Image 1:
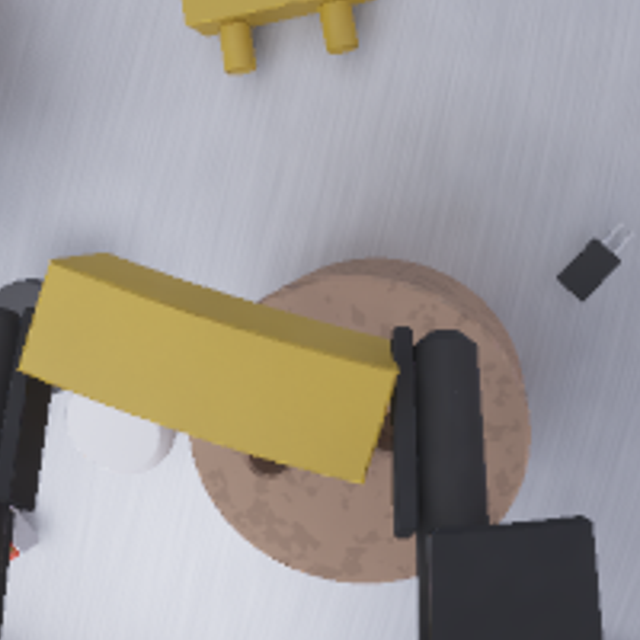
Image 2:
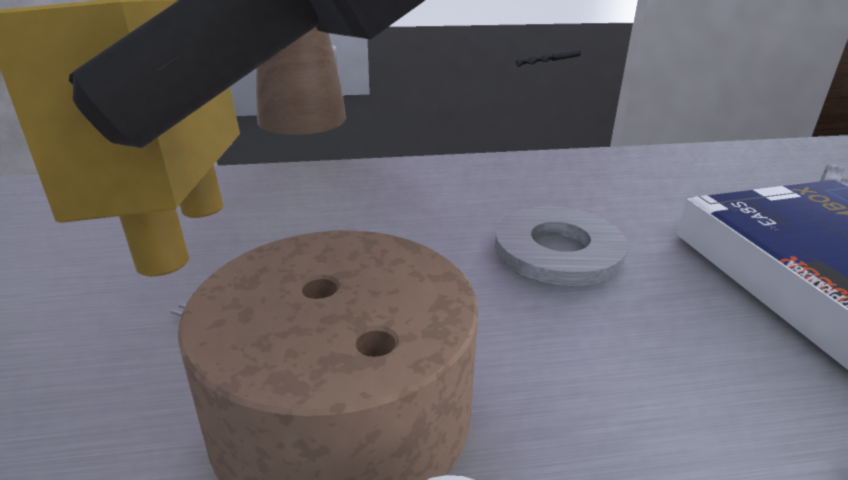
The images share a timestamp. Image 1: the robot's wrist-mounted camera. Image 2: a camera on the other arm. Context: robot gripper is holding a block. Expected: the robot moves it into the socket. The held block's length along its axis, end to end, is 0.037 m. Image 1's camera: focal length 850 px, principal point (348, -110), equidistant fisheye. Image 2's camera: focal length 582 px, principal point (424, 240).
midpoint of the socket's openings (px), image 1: (328, 446)
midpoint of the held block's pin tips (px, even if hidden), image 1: (240, 334)
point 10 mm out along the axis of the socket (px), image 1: (318, 462)
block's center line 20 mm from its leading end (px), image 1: (222, 354)
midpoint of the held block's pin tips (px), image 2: (186, 236)
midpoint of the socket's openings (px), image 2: (345, 311)
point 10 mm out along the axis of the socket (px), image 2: (342, 275)
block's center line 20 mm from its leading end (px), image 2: (154, 120)
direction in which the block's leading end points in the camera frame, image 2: [0.09, 0.91, 0.40]
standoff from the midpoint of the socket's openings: 30.5 mm
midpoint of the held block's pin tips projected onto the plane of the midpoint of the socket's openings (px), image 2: (216, 368)
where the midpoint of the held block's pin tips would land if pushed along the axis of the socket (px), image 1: (283, 307)
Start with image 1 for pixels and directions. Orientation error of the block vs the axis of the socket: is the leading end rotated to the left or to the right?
left
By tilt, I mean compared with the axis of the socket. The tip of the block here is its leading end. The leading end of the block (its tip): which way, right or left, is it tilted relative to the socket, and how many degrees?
Left, 8.9°
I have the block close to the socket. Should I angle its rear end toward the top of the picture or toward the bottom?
Bottom
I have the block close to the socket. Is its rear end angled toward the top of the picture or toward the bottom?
Top
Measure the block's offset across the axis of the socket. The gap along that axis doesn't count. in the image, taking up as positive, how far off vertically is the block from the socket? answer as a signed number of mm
+28.6 mm
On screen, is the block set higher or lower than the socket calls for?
higher
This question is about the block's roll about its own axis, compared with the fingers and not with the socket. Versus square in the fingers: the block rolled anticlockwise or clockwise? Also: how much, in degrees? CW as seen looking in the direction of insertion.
clockwise, 15.6°
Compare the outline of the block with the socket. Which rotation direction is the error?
Clockwise
